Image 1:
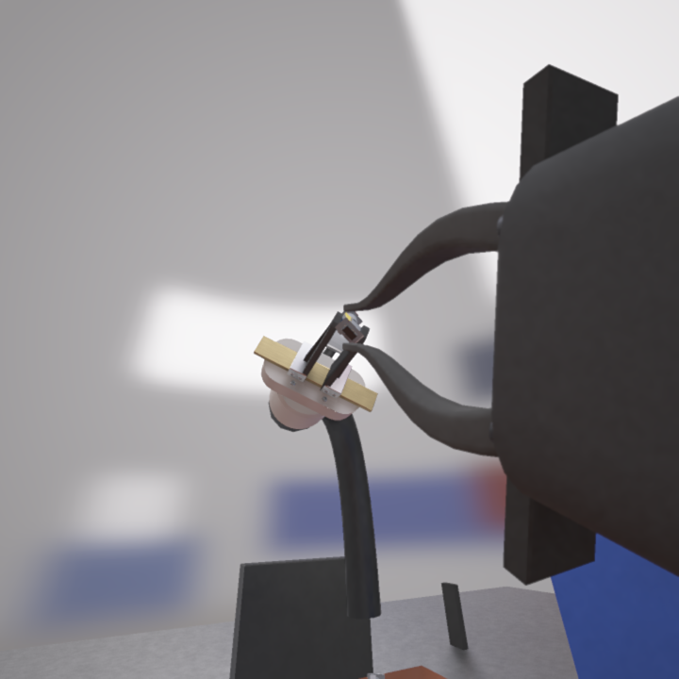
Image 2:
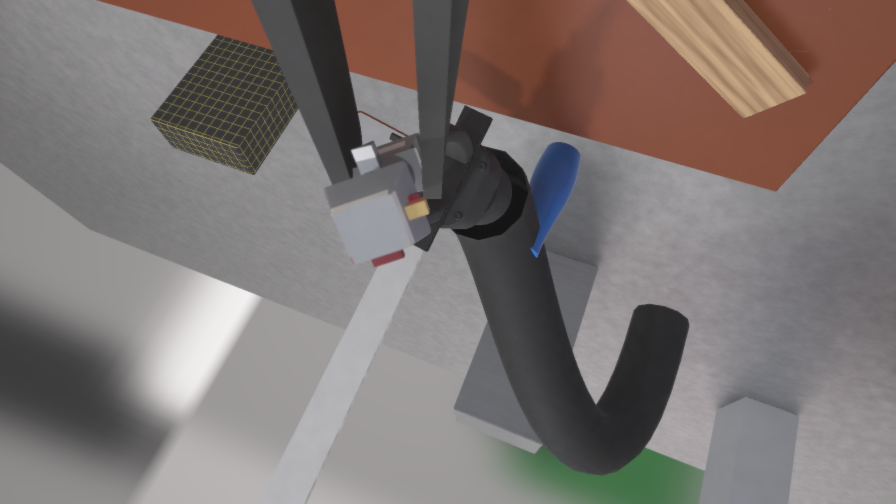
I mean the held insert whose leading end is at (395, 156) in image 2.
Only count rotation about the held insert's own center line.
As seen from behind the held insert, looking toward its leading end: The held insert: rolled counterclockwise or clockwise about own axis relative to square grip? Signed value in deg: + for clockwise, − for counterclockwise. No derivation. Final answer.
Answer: -19
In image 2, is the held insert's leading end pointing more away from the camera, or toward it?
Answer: Away
